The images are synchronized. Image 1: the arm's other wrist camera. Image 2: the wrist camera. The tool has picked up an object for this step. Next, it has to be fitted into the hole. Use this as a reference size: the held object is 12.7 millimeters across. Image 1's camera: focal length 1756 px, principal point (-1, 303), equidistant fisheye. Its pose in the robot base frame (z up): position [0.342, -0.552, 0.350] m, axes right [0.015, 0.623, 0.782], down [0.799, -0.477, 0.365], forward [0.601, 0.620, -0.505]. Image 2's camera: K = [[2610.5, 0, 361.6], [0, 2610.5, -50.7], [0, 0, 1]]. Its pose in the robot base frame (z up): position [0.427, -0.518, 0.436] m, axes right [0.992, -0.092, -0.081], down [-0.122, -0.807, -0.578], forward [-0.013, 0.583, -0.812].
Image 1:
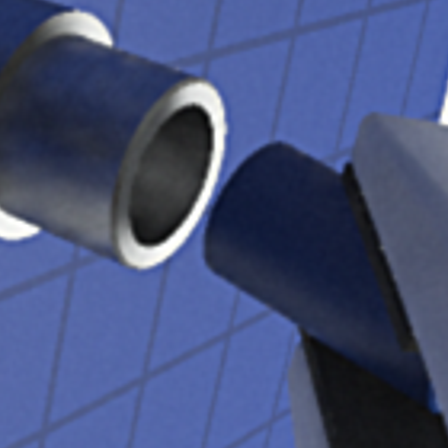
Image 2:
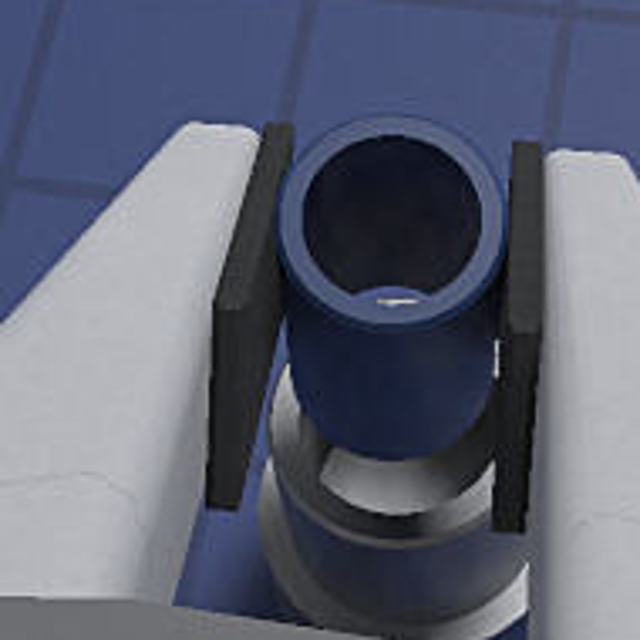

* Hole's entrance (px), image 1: (172, 176)
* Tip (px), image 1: (252, 209)
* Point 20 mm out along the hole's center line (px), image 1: (374, 257)
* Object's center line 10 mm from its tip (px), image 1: (344, 263)
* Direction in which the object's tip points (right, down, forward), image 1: [-0.69, -0.47, 0.55]
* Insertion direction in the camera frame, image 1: [-0.78, -0.36, 0.51]
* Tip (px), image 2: (391, 361)
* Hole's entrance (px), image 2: (401, 416)
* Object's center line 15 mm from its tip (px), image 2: (391, 275)
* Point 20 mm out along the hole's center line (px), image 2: (377, 267)
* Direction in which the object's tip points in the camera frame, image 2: [0.01, 0.46, 0.89]
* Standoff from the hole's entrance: 8.3 mm
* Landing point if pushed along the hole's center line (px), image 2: (401, 419)
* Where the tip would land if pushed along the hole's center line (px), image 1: (171, 176)
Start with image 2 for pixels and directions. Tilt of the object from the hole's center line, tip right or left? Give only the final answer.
Left
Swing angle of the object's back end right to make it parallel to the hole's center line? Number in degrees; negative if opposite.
-3
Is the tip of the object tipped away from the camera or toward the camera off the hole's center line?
Away
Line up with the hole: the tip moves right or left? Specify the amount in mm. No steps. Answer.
0.1 mm right
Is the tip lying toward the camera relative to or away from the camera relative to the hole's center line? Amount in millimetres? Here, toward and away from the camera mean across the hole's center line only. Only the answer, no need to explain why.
0.2 mm toward
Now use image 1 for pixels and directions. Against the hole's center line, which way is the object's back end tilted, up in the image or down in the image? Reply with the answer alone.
Down
